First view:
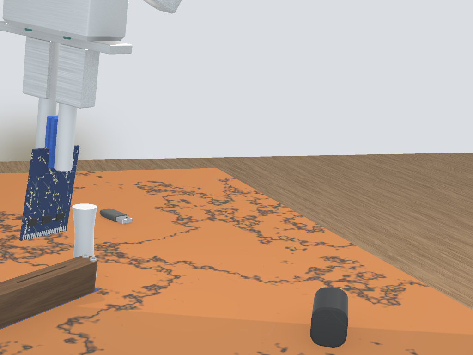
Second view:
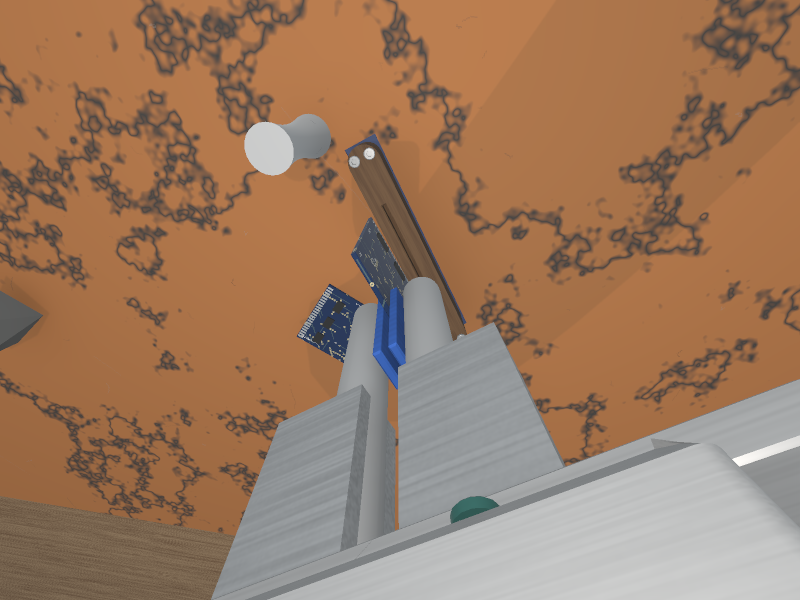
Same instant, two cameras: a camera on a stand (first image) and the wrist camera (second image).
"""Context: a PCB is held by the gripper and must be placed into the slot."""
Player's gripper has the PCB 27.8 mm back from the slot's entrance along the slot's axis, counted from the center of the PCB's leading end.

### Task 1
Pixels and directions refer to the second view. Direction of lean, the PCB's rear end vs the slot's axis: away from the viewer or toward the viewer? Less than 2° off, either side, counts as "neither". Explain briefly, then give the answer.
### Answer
If it were straight, the PCB would be seen about 19° from end-on
It's seen about 15° from end-on
Its rear end leans 19 - 15 = 4° toward the viewer, so its leading end points away from the viewer
Final answer: Toward
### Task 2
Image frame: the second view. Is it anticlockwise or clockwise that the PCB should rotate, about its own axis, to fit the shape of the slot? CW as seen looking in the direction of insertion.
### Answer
Clockwise
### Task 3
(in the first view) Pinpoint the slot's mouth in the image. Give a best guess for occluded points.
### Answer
x=42, y=273
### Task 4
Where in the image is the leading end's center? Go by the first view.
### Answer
x=43, y=235
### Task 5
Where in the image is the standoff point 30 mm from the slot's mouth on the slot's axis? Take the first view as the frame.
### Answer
x=45, y=234
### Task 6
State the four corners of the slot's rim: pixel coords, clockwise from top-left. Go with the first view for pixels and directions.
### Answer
x=16, y=281, x=64, y=265, x=66, y=266, x=18, y=282
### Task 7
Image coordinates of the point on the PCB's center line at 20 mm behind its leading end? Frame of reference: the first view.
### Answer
x=47, y=208
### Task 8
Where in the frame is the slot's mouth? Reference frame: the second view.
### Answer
x=404, y=246
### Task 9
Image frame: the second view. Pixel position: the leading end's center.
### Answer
x=395, y=262
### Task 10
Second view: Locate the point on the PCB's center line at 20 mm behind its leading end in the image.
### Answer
x=395, y=275
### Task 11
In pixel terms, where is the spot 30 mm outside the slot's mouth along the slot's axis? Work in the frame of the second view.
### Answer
x=405, y=265
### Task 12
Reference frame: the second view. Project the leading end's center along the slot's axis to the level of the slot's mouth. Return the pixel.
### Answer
x=396, y=245
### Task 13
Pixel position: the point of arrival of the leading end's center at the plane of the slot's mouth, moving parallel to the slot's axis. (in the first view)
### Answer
x=41, y=271
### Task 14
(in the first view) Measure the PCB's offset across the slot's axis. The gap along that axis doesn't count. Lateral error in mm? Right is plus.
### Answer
-0.8 mm
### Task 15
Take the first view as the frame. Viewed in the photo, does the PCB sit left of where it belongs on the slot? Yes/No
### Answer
Yes
